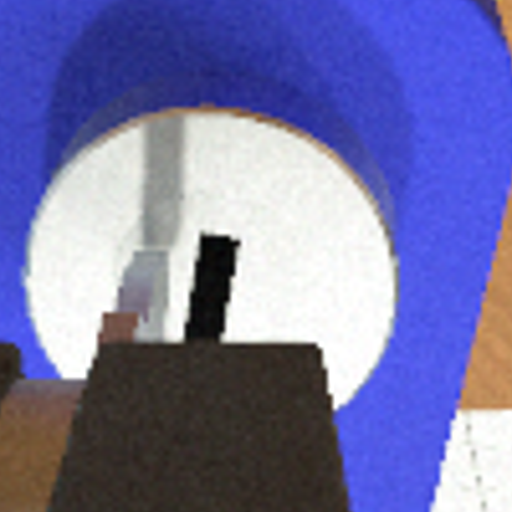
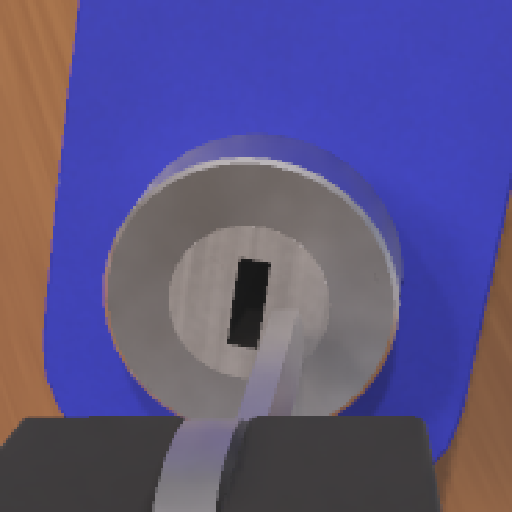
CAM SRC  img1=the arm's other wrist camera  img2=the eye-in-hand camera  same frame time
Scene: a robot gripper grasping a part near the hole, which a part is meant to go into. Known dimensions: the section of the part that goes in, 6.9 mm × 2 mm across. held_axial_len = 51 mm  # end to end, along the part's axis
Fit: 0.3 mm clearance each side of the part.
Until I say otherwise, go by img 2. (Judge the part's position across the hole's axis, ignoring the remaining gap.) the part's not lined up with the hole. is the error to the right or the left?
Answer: to the right
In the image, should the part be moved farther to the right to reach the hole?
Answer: No
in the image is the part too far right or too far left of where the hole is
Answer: too far right
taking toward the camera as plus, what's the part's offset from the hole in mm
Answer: -1 mm
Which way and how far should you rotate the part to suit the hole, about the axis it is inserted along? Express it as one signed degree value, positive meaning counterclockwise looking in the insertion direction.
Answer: -11°
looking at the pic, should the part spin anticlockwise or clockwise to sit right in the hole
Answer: clockwise
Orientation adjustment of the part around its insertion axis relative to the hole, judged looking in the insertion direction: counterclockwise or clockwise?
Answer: clockwise
